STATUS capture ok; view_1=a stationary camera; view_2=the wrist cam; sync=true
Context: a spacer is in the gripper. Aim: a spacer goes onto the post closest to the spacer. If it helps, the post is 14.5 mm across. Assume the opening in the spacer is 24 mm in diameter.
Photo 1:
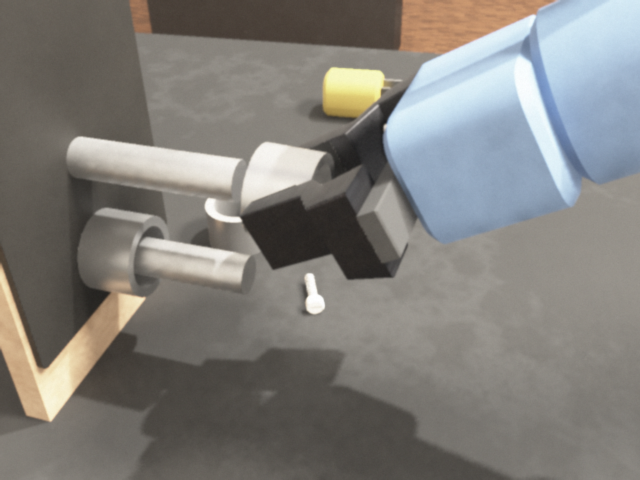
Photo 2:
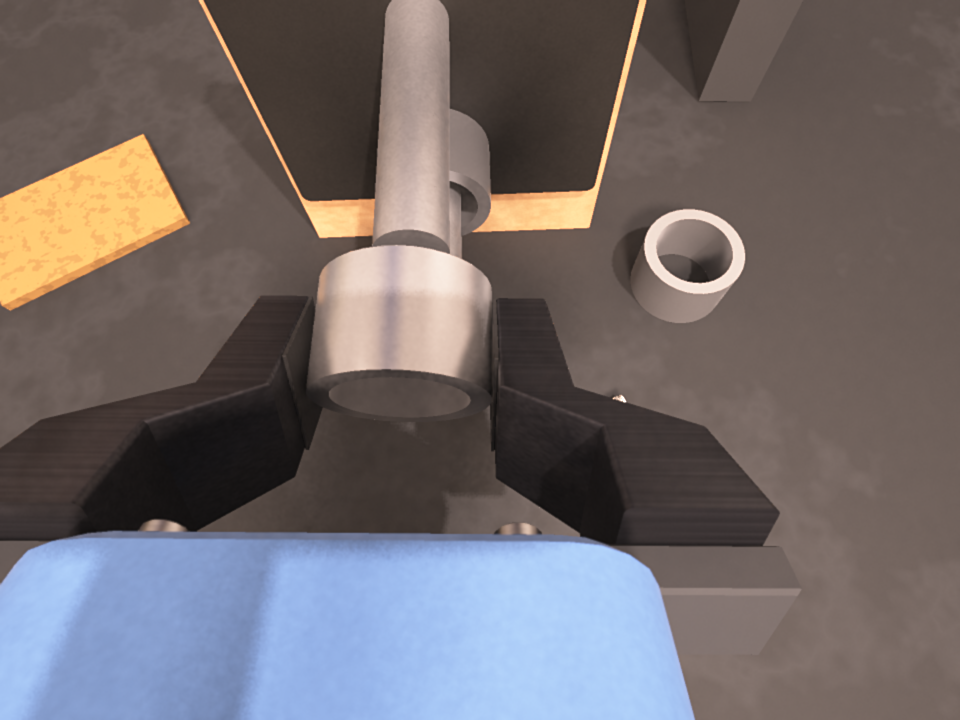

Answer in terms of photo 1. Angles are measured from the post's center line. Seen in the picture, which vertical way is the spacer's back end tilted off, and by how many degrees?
Down, 2°
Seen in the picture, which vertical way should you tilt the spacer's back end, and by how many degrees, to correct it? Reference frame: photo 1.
Up, 2°
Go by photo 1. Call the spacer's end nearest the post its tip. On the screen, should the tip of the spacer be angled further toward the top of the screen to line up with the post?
No
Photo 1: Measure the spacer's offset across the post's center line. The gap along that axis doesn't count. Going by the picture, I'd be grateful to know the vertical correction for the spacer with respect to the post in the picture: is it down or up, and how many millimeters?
Up, 1.6 mm
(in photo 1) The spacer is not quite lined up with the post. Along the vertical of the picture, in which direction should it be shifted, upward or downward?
Upward
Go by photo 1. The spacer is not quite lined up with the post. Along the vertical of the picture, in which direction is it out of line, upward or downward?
Downward
